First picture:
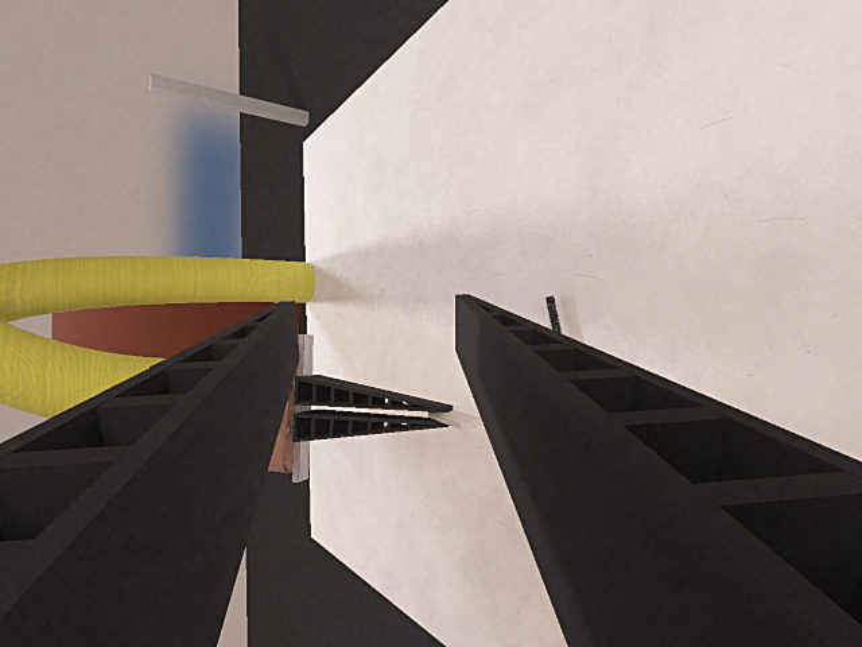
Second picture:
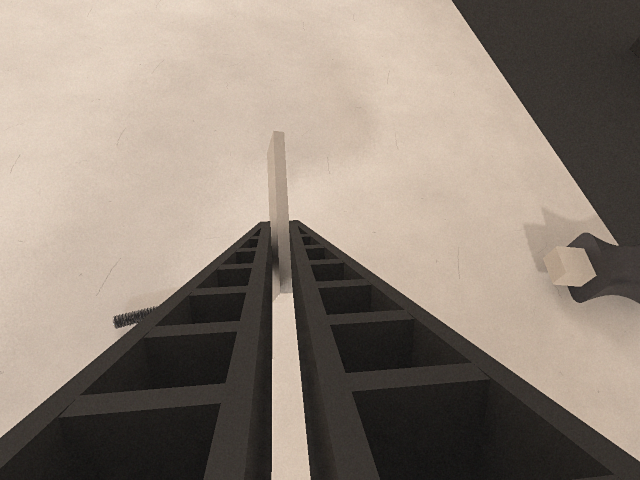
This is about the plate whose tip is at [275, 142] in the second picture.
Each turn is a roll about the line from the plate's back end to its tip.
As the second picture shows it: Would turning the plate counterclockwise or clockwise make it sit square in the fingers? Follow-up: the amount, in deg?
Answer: Counterclockwise, 12°
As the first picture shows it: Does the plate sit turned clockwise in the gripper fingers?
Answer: No
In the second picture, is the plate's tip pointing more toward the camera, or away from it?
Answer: Away
